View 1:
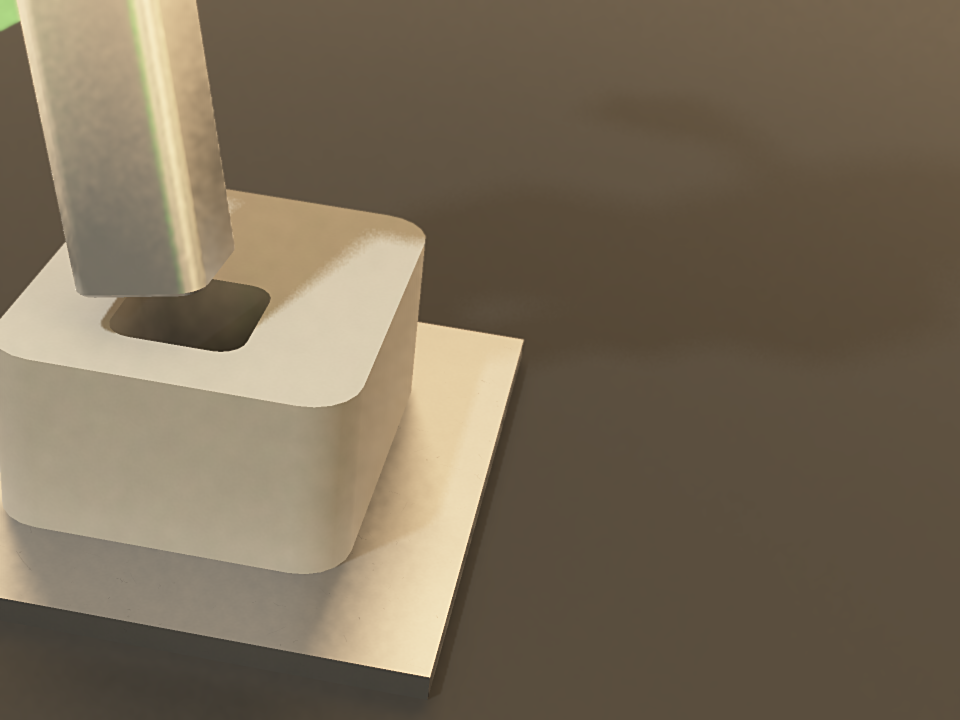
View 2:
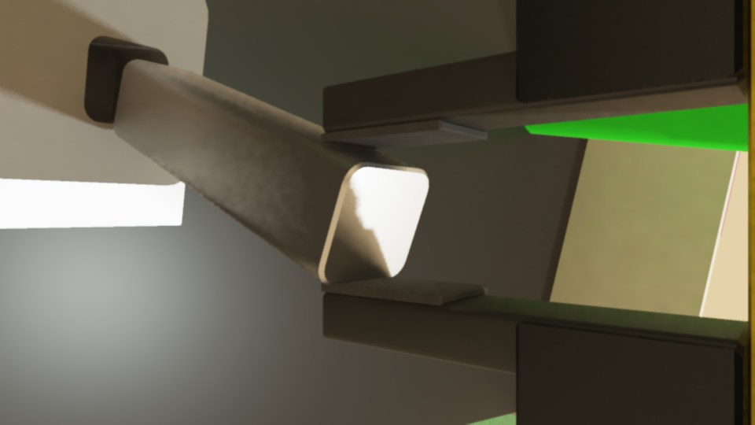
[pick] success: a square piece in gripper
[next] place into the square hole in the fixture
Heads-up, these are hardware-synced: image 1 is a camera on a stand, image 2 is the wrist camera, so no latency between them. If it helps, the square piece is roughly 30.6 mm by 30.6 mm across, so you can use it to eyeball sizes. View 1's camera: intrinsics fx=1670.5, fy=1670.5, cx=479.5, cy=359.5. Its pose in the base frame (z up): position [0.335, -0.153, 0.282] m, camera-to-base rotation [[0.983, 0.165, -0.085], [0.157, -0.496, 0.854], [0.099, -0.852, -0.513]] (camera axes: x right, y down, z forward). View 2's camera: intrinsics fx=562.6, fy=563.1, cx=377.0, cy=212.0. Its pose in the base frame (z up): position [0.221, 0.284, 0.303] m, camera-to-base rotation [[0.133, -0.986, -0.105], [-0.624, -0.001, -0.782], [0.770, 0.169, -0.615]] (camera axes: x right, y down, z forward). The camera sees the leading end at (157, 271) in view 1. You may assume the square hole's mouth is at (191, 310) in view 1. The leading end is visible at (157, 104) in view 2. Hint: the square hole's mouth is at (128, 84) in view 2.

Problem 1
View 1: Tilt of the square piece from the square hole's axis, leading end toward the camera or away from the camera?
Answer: Toward

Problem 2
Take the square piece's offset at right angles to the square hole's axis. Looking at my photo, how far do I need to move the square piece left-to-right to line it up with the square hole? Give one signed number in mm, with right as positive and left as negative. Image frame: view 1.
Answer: +8 mm

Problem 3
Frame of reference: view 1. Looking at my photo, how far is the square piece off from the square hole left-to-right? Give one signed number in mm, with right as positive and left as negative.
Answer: -8 mm

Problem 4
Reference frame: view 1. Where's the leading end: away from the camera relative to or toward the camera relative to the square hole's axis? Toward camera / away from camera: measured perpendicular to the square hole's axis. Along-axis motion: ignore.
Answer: Toward

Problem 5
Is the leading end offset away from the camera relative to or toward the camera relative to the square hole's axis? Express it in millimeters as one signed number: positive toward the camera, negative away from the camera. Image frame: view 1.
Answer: 4

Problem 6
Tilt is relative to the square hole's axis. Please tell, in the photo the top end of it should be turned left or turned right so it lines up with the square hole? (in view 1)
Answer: right

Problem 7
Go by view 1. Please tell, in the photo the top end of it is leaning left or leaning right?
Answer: left
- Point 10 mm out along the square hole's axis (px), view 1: (192, 272)
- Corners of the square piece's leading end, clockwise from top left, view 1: (119, 249), (236, 246), (198, 295), (74, 298)
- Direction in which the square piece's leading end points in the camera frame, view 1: [0.09, 0.90, 0.42]
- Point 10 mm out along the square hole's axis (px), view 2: (141, 85)
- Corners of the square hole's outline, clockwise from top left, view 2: (89, 31), (170, 51), (162, 130), (82, 120)
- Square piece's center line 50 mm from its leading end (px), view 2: (223, 140)
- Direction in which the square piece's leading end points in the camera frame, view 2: [-0.68, -0.36, 0.64]
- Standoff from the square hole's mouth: 12 mm
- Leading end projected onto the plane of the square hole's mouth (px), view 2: (141, 102)
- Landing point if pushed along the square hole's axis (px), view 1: (157, 317)

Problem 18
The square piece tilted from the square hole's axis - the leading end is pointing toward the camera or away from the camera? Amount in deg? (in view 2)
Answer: Away, 5°
